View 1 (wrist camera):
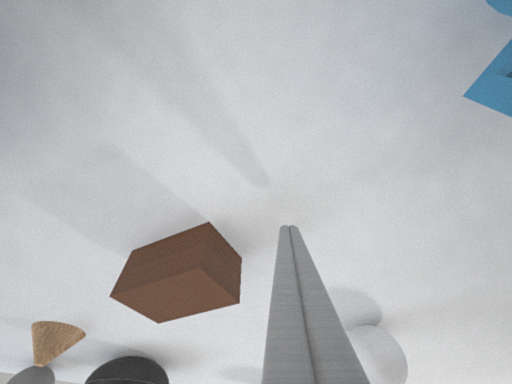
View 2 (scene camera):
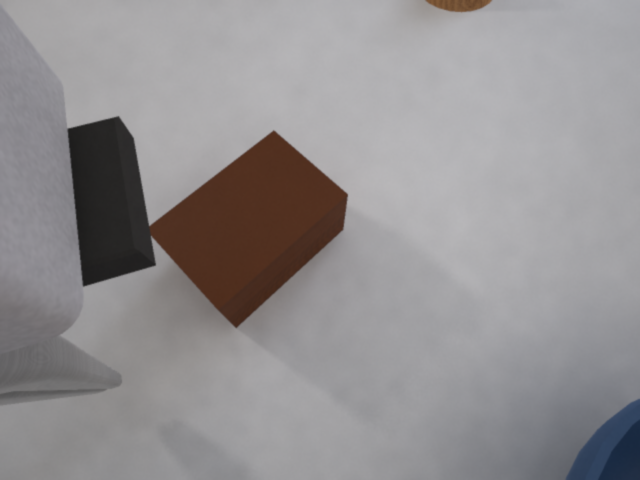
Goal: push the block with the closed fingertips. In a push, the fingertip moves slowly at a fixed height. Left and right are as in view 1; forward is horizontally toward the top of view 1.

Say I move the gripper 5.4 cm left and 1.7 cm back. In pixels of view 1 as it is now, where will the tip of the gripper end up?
(201, 245)

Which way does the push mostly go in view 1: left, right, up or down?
left

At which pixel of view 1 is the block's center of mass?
(182, 275)

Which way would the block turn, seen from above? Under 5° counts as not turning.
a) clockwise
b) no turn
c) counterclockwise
c
